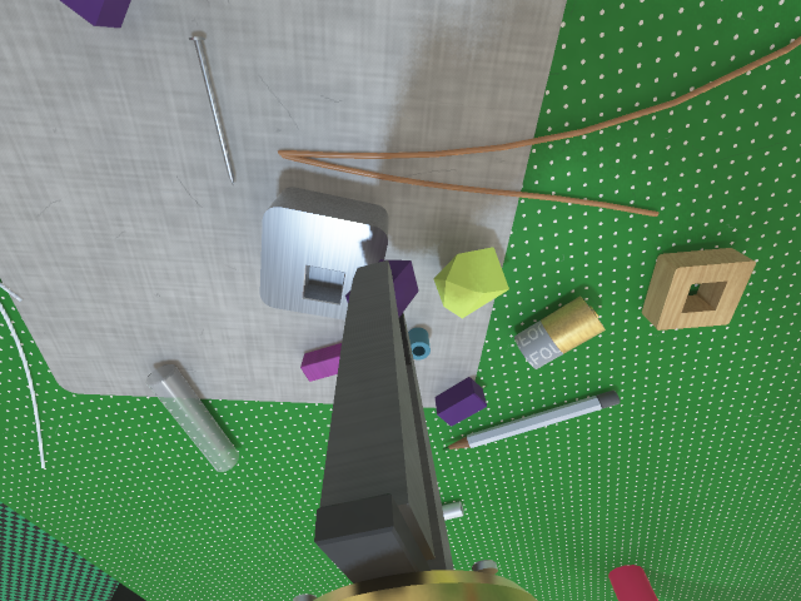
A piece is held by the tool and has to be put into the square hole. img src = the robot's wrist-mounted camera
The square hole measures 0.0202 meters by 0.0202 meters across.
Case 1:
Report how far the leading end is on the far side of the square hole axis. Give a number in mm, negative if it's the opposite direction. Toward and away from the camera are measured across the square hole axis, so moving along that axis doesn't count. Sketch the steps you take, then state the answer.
Leading end at (400, 274), square hole at (323, 285)
Gap along the axis ≈ 10.6 mm
Pushed straight in, it lands at (400, 264)
Its miss has a component of 32.1 px to the near side
Scale that way ≈ 1.64 px/mm
Offset = 32.1 / 1.64 = 19.6 mm
=> -19.6
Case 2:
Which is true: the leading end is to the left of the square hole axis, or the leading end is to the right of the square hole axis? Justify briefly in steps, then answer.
Leading end at (400, 274), square hole at (323, 285)
Gap along the axis ≈ 10.6 mm
Pushed straight in, it lands at (400, 264)
Its miss has a component of 73.0 px right
Scale that way ≈ 1.88 px/mm
Offset = 73.0 / 1.88 = 38.8 mm
=> Right
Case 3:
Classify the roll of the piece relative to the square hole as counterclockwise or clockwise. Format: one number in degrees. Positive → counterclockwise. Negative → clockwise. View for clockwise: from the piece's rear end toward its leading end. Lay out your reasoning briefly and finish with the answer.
Across its leading end, its midline runs from (396, 260) to (404, 287)
Matched to the square hole, that would run from (403, 262) to (397, 285)
So it's rolled about 26° counterclockwise
=> 26
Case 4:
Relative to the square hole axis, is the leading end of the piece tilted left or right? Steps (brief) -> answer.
Leading end at (400, 274)
10 mm back along its center line: (391, 285)
If it were straight, that would be at (400, 284)
The difference has a component of 8.9 px left
At about 2.06 px/mm, that's 8.9 / 2.06 = 4.3 mm
Its rear end leans asin(4.3 / 10) = 25° that way, so its leading end points right
=> Right
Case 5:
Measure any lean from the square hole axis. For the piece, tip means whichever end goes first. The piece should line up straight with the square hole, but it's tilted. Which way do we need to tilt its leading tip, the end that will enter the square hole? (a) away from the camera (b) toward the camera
a
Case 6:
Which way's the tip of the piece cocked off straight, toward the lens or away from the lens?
Toward
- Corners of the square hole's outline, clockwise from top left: (306, 265), (344, 273), (339, 304), (303, 297)
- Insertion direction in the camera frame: [-0.02, -0.54, 0.84]
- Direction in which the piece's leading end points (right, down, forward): [0.45, -0.57, 0.69]
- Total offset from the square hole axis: 43.5 mm
